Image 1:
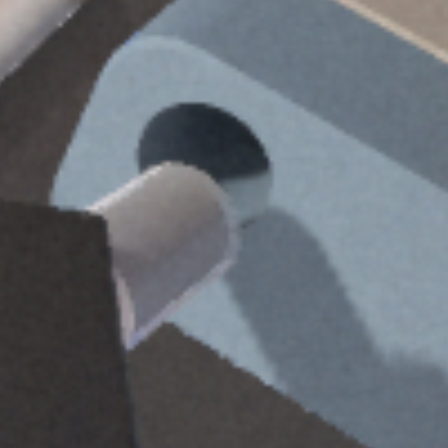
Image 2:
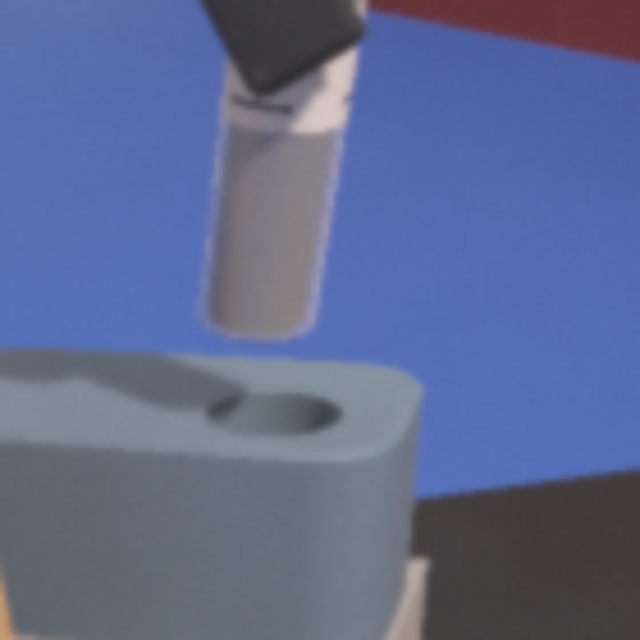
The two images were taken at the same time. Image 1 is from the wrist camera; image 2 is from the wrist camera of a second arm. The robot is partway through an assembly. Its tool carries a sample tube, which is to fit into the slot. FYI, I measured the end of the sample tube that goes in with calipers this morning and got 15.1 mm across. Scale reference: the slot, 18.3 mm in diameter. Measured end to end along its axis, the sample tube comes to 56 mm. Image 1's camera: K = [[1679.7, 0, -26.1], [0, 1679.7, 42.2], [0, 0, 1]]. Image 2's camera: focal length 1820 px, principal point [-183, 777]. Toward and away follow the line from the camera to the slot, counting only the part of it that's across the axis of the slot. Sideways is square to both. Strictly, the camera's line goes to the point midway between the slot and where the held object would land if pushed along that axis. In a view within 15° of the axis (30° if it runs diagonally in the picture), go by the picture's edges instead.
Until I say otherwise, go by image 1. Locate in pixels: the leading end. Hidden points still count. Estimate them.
[186, 221]
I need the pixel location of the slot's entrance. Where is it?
[203, 168]
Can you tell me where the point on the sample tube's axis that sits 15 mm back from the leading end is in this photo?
[126, 264]
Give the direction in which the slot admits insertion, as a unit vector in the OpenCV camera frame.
[0.49, -0.36, 0.80]
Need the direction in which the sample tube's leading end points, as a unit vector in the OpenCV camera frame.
[0.55, -0.24, 0.80]
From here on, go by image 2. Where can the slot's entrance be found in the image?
[272, 414]
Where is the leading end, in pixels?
[254, 325]
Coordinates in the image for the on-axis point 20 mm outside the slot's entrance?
[279, 266]
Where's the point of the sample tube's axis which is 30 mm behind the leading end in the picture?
[286, 93]
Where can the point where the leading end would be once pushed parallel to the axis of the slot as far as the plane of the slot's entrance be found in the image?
[251, 413]
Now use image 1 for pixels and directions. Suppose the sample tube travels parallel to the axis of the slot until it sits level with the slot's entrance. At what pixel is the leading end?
[223, 178]
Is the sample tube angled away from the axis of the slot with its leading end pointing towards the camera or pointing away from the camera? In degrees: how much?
away, 3 degrees
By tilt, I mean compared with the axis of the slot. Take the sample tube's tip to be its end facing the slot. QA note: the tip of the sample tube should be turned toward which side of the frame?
Left
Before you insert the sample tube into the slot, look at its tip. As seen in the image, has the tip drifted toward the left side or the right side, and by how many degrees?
The right side, 7 degrees
